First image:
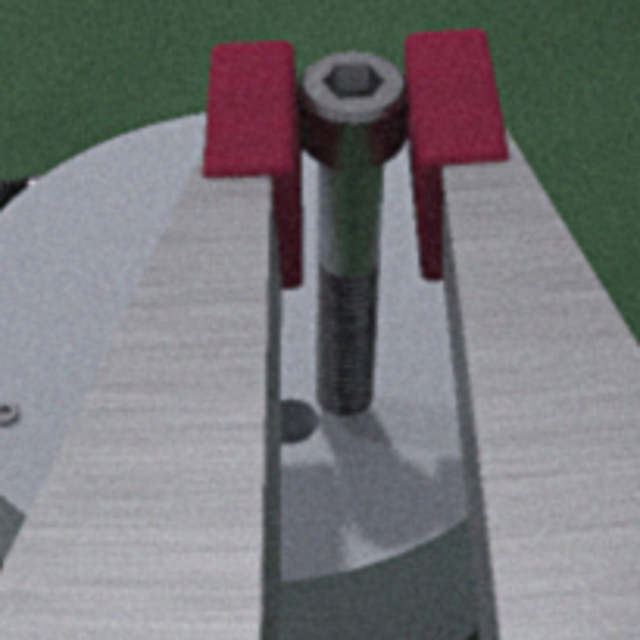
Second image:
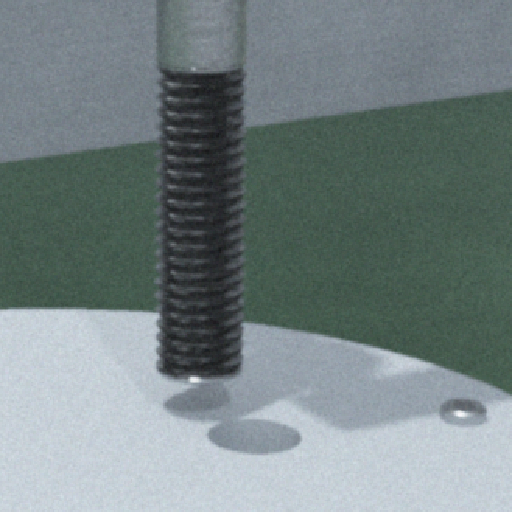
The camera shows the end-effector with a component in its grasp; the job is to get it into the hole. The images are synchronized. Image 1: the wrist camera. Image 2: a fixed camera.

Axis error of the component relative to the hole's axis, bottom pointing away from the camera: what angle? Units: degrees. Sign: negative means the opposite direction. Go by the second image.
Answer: -2
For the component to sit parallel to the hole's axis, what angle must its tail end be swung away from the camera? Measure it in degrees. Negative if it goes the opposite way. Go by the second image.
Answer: -2
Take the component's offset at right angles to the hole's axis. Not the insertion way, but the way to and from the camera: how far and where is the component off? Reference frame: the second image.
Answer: 5.9 mm too far from the camera
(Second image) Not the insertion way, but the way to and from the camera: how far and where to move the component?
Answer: 5.9 mm closer to the camera
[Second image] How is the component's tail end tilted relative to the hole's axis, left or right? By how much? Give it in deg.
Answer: Left, 1°
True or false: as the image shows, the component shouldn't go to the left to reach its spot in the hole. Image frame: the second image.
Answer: True
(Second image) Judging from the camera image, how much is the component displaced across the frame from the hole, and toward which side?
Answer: 5.0 mm toward the left
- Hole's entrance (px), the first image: [288, 421]
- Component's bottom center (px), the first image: [344, 397]
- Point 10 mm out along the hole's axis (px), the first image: [285, 375]
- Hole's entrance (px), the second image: [254, 436]
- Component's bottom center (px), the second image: [199, 371]
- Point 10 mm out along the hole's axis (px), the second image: [258, 328]
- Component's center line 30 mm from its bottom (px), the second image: [201, 38]
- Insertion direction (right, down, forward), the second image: [0.00, 0.94, 0.34]
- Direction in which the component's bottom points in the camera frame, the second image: [0.02, 0.95, 0.31]
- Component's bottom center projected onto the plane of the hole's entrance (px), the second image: [198, 409]
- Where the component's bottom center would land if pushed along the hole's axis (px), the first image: [345, 413]
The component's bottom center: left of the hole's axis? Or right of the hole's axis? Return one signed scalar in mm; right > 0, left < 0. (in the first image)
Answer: 7.7
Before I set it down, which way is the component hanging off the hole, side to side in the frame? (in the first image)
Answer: Right
